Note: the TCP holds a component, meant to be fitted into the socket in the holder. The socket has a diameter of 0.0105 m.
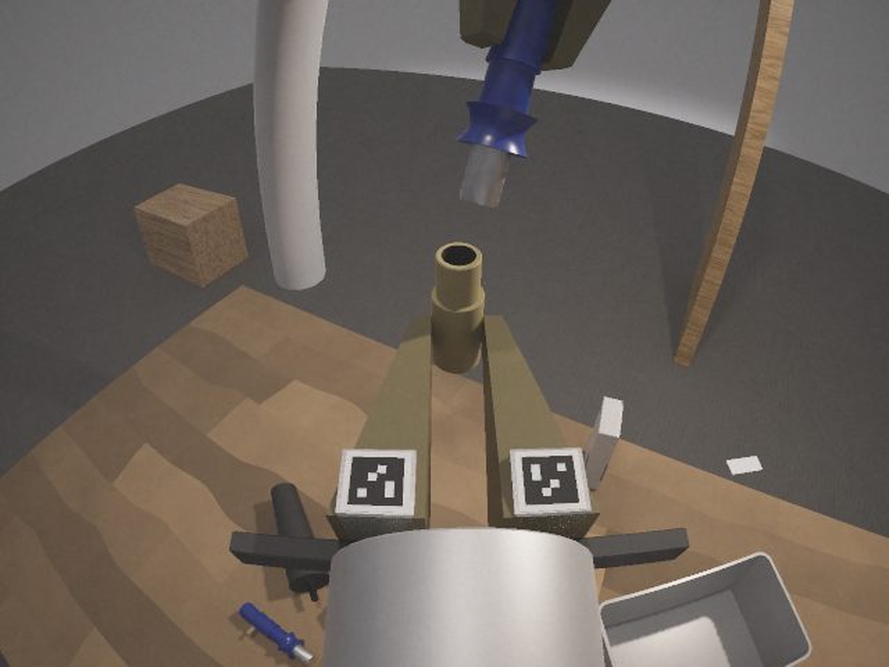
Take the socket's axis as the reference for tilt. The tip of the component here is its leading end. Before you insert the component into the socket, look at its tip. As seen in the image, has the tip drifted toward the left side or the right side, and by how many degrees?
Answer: The left side, 12 degrees

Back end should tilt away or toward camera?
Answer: toward

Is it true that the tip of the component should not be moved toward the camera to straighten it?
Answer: Yes

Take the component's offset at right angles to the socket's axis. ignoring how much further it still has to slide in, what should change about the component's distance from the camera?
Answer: make it farther

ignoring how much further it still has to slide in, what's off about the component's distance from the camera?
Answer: it's too close

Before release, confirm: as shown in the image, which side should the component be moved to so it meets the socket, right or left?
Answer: Left

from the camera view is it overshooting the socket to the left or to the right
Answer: to the right

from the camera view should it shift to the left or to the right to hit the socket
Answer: to the left
